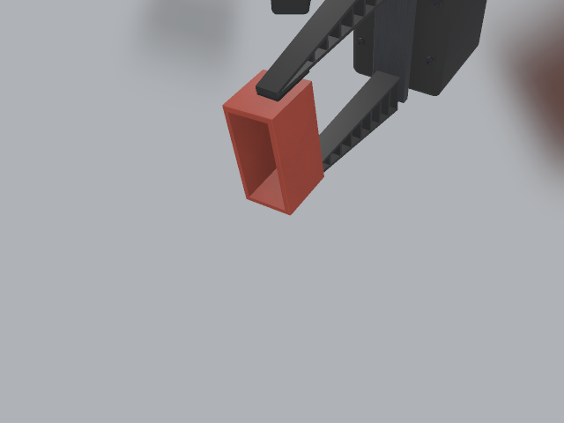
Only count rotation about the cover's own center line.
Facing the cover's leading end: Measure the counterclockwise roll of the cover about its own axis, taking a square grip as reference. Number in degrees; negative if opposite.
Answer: +5
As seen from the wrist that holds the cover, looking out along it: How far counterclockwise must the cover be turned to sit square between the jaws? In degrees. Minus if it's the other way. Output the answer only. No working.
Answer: +5
